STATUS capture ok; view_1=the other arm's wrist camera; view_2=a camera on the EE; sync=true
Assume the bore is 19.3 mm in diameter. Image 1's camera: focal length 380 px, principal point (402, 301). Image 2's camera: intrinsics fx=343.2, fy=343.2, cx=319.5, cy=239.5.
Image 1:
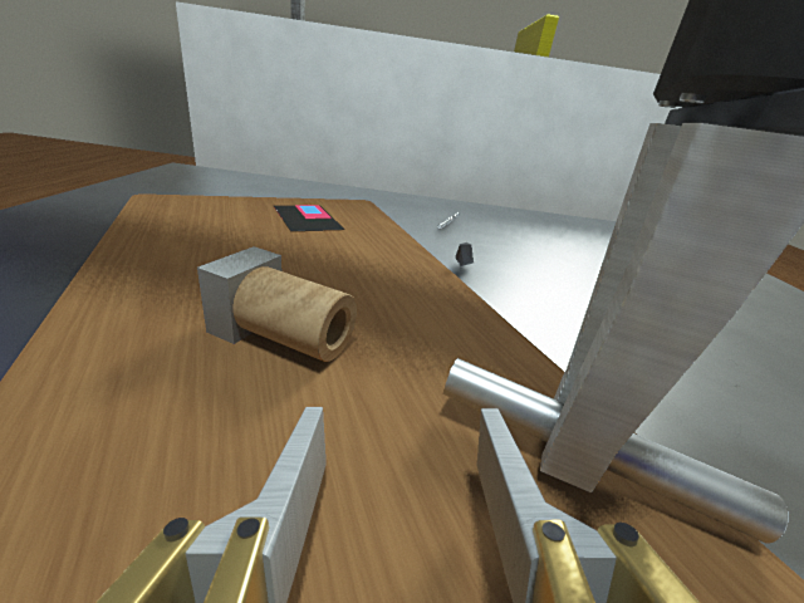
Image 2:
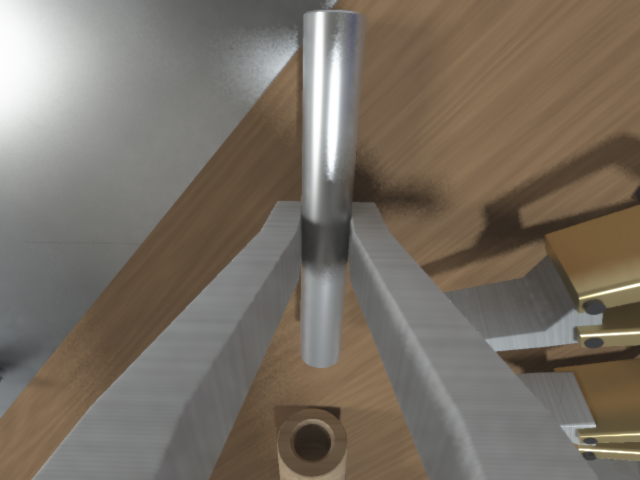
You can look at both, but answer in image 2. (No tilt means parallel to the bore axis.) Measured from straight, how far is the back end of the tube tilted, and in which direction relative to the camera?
3°, away from the camera

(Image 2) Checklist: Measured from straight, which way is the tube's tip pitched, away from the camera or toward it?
The tip is pitched 3° toward the camera.

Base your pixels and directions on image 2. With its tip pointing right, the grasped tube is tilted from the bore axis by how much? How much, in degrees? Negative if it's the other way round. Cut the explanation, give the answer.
-2

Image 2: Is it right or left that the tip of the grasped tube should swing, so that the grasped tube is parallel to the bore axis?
right

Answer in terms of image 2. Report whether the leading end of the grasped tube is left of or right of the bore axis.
right

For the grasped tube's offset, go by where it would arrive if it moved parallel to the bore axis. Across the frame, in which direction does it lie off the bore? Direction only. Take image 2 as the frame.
right
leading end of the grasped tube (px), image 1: (450, 376)
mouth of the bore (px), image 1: (339, 328)
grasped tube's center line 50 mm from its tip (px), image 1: (564, 426)
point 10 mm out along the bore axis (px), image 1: (356, 334)
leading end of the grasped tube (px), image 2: (320, 352)
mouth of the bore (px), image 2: (312, 439)
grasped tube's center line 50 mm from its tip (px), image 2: (324, 247)
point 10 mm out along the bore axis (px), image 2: (312, 427)
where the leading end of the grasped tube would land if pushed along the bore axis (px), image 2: (319, 438)
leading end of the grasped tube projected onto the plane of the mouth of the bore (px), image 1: (334, 332)
